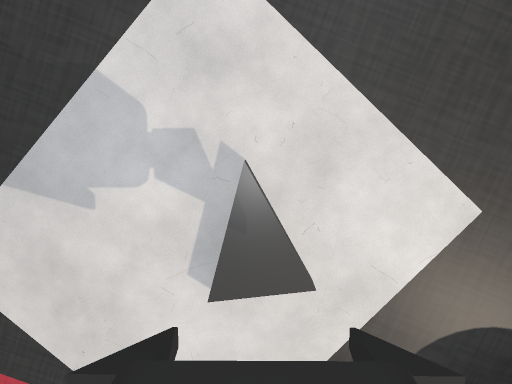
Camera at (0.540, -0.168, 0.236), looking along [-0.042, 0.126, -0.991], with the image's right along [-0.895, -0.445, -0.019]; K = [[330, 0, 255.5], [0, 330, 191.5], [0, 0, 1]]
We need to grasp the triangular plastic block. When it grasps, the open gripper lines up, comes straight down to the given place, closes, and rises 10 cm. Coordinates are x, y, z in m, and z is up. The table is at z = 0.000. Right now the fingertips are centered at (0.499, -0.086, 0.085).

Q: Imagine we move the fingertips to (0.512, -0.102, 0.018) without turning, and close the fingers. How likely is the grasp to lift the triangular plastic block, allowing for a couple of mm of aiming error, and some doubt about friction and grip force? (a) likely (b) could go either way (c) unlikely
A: b

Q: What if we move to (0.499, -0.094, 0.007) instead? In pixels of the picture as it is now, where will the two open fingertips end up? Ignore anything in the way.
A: (209, 266) and (326, 266)

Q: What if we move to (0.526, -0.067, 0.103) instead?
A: (94, 367) and (284, 368)

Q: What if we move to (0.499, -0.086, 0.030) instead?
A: (198, 288) and (325, 288)

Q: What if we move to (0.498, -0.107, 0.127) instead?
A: (174, 354) and (410, 355)

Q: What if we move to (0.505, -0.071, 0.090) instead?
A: (151, 362) and (325, 363)

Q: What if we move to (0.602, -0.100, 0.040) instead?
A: (53, 203) and (190, 203)
